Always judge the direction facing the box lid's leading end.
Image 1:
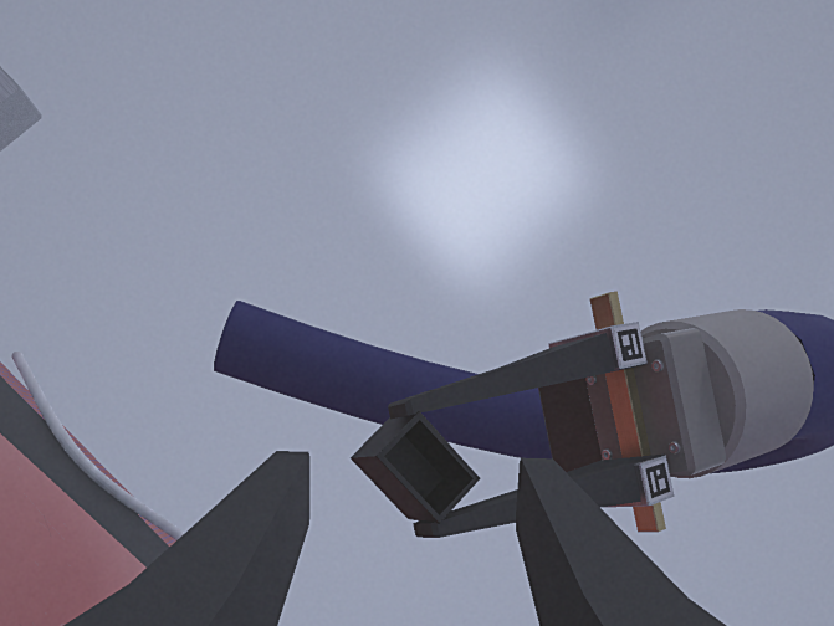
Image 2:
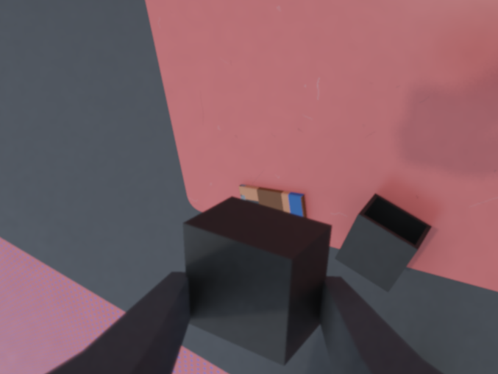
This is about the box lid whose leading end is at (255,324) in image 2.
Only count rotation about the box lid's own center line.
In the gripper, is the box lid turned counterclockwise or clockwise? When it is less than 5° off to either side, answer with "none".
Counterclockwise

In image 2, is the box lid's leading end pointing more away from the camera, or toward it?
Away

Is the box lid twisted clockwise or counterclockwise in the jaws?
Counterclockwise
